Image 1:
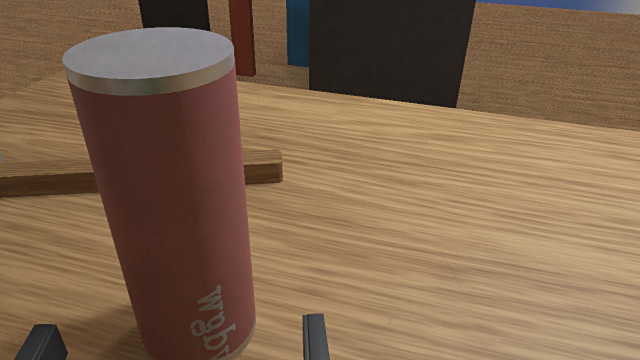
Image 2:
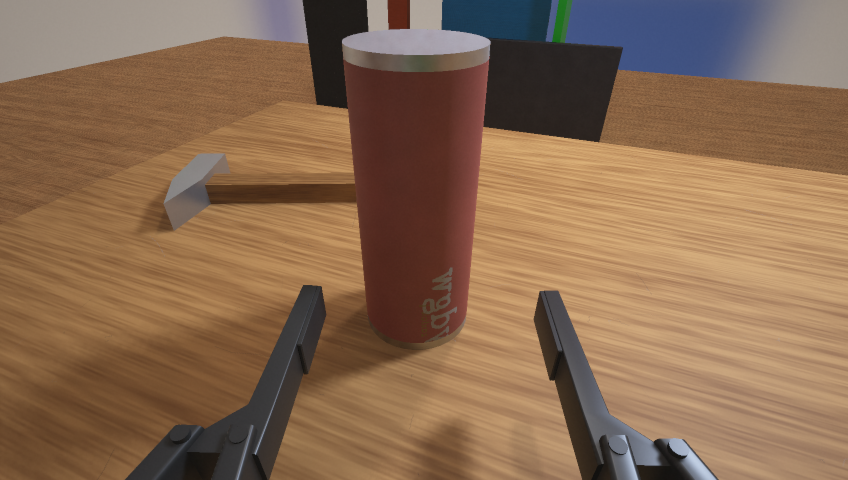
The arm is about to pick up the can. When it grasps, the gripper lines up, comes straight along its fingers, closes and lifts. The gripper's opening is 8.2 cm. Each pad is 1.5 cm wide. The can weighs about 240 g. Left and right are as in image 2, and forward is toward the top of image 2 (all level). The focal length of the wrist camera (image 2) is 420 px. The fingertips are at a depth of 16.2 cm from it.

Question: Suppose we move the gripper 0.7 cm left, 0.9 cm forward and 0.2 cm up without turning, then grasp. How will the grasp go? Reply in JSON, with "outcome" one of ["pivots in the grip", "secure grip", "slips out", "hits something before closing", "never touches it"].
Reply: {"outcome": "never touches it"}
